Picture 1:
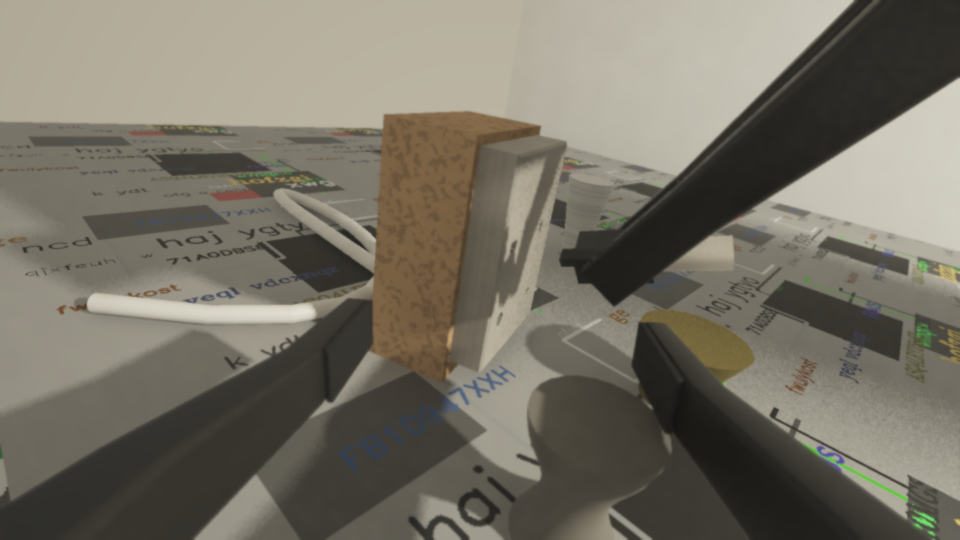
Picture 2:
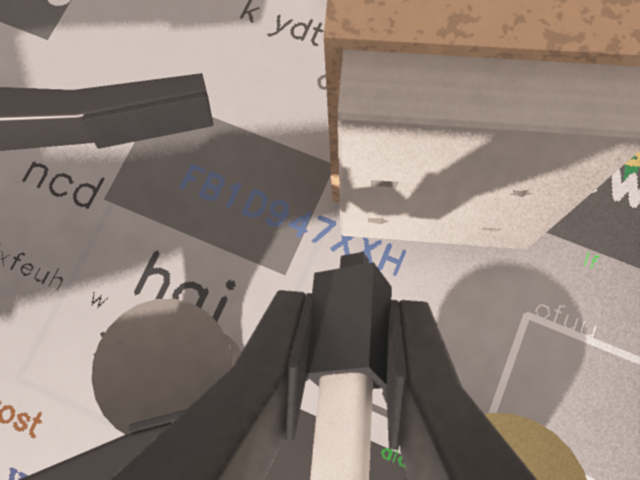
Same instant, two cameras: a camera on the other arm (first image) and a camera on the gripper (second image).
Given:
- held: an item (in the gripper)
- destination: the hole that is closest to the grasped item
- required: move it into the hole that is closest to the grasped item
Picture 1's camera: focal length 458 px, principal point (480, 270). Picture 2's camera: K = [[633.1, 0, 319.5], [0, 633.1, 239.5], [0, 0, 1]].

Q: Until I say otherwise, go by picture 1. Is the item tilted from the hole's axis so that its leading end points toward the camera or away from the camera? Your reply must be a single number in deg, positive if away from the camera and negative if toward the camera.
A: 7
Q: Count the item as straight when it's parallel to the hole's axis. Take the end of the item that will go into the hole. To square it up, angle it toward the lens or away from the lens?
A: Toward the lens
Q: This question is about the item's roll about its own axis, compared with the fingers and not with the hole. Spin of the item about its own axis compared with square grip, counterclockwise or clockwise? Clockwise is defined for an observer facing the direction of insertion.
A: Counterclockwise
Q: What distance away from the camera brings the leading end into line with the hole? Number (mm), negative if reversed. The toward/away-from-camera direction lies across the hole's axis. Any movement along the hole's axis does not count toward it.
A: 5.1
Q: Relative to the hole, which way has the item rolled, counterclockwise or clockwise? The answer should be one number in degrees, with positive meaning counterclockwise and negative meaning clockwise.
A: 25
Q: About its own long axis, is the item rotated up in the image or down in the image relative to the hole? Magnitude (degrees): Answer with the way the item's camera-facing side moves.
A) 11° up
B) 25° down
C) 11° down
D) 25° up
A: B
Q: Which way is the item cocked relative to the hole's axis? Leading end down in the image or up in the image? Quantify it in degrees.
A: 18° down
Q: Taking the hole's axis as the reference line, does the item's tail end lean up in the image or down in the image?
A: Up
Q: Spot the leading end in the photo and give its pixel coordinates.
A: (561, 257)
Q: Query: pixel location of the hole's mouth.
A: (513, 246)
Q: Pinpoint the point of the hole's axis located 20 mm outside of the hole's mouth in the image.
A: (580, 266)
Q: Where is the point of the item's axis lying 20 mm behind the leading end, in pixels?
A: (640, 255)
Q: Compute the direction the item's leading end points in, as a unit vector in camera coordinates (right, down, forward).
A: [-0.90, 0.02, 0.44]
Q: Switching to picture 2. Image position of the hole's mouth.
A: (384, 183)
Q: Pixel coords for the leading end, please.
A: (354, 257)
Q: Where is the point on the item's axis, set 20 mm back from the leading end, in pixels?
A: (347, 361)
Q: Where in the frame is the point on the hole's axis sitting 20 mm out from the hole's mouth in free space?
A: (377, 288)
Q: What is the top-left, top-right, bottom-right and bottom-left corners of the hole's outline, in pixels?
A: (370, 179), (398, 181), (397, 187), (370, 185)
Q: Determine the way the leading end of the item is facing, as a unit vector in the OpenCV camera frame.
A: [0.09, -0.83, 0.55]
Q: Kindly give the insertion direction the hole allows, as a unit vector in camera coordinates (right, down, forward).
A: [0.09, -0.96, 0.25]
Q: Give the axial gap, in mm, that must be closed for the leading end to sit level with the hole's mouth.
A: 15.1 mm
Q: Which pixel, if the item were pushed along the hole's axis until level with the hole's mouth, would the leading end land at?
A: (360, 177)
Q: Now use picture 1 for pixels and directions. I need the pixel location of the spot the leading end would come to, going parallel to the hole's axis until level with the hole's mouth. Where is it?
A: (509, 242)
